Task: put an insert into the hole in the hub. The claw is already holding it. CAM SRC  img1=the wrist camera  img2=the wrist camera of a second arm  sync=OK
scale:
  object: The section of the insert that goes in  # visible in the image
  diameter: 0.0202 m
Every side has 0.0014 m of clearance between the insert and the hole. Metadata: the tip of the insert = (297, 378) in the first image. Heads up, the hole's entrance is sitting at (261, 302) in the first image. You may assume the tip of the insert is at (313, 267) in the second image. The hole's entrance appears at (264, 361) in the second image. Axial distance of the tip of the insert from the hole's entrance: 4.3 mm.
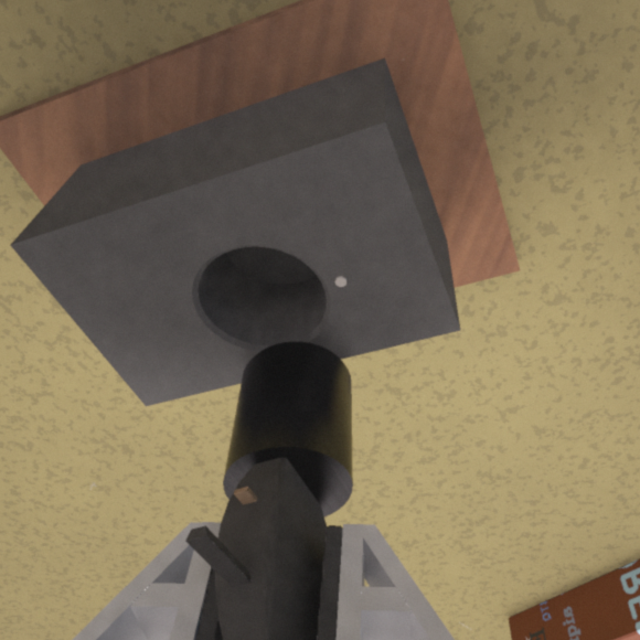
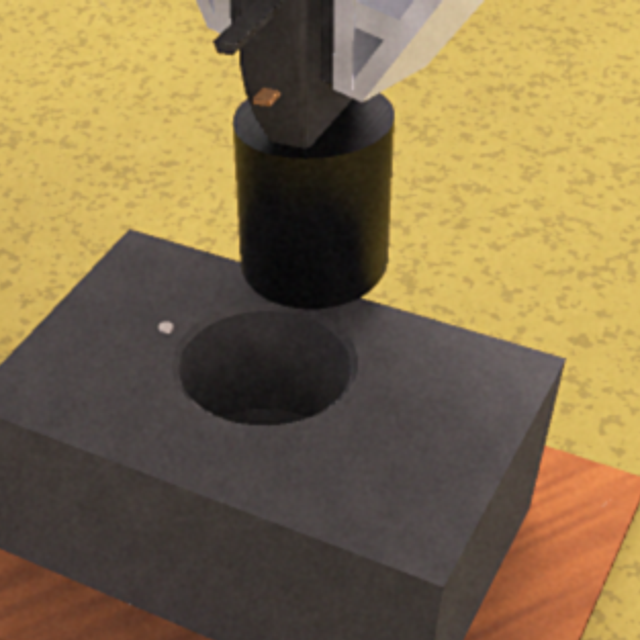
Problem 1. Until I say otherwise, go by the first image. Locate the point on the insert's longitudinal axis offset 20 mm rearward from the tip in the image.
(289, 472)
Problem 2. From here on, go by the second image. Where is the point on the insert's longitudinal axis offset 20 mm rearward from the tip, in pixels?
(313, 136)
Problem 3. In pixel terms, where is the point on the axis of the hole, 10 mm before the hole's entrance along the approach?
(264, 301)
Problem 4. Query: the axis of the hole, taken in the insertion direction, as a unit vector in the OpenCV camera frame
[0.06, 0.67, 0.74]
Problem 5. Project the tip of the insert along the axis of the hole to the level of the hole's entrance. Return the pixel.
(312, 292)
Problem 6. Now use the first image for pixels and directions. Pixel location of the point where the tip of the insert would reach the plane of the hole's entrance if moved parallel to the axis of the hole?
(300, 362)
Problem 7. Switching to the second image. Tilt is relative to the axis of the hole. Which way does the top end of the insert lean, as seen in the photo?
Left
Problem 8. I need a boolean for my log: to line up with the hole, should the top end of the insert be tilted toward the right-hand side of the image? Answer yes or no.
yes
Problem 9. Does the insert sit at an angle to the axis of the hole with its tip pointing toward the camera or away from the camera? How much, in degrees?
2.1 degrees toward
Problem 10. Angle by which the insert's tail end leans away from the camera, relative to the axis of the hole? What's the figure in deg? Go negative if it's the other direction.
+2.1
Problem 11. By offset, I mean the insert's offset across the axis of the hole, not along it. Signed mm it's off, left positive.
-6 mm
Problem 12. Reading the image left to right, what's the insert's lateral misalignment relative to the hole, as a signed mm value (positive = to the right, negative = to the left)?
+6 mm
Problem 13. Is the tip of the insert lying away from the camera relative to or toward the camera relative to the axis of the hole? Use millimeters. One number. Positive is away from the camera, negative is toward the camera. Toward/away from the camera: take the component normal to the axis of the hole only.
+15
